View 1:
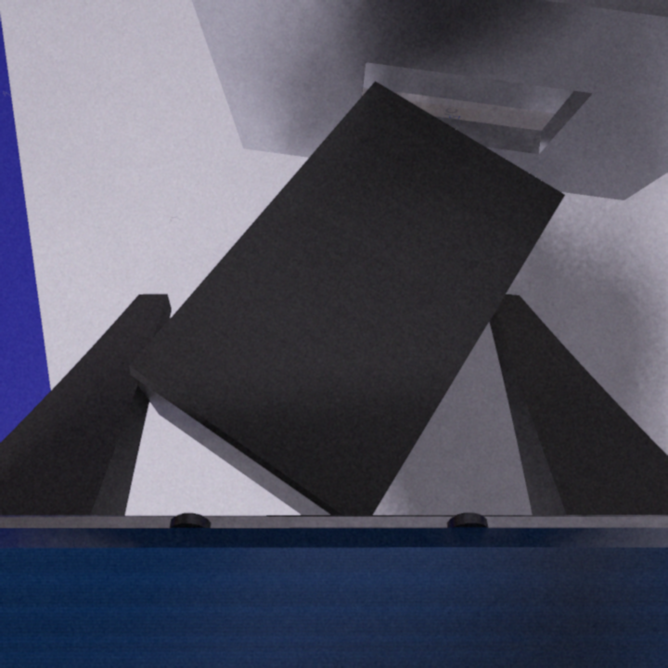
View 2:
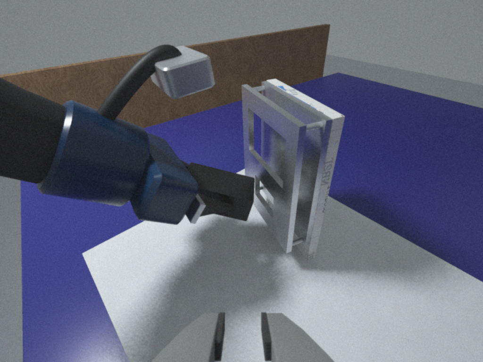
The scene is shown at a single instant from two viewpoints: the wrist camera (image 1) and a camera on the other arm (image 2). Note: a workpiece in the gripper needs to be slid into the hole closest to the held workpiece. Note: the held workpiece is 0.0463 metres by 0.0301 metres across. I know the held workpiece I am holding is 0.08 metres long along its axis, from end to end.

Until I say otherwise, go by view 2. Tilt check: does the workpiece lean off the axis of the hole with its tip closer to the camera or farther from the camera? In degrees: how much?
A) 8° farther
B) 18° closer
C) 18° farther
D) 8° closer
D
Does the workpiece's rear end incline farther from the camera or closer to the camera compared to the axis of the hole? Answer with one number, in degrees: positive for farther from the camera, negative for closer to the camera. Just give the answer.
+8
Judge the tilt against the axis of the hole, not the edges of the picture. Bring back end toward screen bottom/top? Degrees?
Toward screen bottom, 30°
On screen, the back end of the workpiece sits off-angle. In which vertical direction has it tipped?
Up
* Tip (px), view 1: (449, 177)
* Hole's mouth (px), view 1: (461, 113)
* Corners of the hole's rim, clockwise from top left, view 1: (365, 62), (593, 93), (538, 154), (357, 129)
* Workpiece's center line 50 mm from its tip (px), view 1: (331, 341)
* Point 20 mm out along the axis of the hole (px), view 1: (452, 195)
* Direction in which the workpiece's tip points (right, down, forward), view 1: [0.55, -0.76, 0.36]
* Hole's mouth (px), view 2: (263, 195)
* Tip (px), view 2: (251, 198)
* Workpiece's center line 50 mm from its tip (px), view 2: (209, 188)
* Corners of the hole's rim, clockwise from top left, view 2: (255, 174), (273, 197), (272, 218), (255, 194)
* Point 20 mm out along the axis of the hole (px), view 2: (248, 200)
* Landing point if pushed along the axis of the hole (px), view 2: (263, 195)
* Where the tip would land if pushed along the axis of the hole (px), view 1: (456, 112)
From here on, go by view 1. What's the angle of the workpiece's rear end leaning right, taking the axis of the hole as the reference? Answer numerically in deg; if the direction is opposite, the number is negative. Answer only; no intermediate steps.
-23
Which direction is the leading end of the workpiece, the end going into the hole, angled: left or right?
right
